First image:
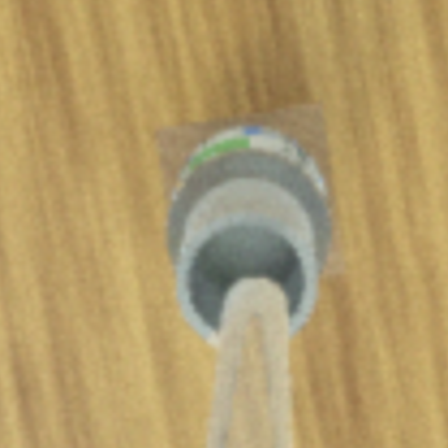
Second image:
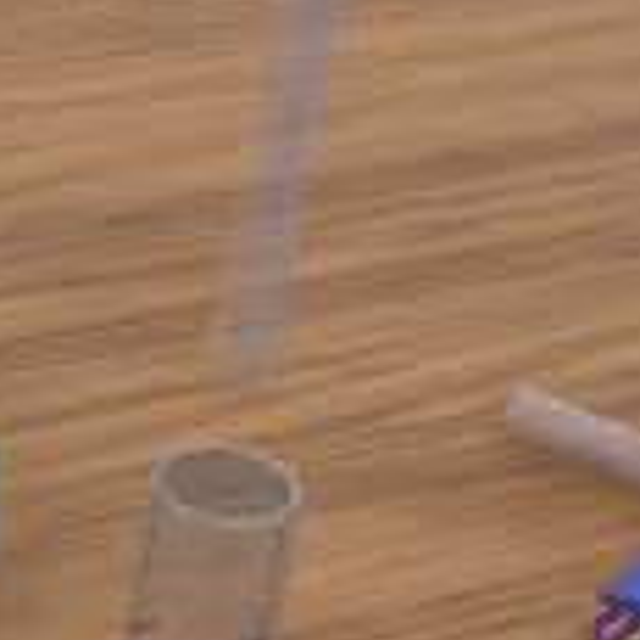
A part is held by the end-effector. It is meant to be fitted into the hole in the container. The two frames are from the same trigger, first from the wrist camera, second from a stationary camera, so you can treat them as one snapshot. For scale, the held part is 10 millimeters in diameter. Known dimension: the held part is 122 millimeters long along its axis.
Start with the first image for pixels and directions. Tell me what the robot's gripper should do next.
It's lined up and straight, so guide it straight in.

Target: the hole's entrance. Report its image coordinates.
[246, 282]

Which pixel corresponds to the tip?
[255, 309]

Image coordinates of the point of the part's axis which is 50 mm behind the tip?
[250, 413]

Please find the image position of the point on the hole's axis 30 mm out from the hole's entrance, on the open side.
[244, 331]

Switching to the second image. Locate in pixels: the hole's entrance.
[226, 484]

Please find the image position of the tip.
[239, 365]

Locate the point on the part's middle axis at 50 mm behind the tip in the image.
[294, 68]

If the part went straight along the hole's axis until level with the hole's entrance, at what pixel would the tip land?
[217, 479]

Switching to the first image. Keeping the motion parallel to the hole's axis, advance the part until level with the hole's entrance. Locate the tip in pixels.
[255, 278]

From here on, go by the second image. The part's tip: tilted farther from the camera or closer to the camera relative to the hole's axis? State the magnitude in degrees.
0°

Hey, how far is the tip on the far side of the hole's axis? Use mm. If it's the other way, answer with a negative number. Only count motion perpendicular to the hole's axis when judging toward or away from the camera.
1.0
